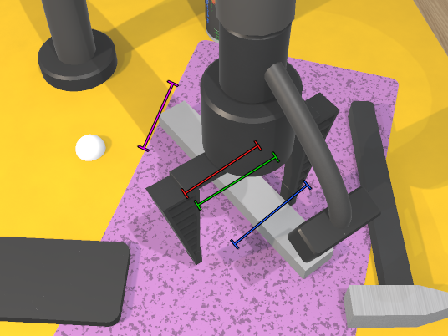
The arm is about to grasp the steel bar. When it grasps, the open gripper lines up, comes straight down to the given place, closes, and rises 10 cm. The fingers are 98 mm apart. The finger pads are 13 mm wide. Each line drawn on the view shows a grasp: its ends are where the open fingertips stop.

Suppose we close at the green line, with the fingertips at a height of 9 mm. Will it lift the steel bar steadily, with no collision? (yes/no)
yes
